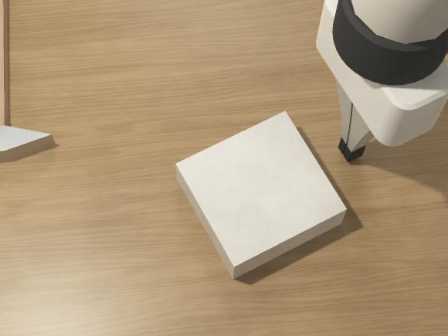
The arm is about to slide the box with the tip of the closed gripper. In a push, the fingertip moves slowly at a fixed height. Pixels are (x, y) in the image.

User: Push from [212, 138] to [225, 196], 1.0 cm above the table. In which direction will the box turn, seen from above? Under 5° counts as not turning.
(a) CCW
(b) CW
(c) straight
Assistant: a
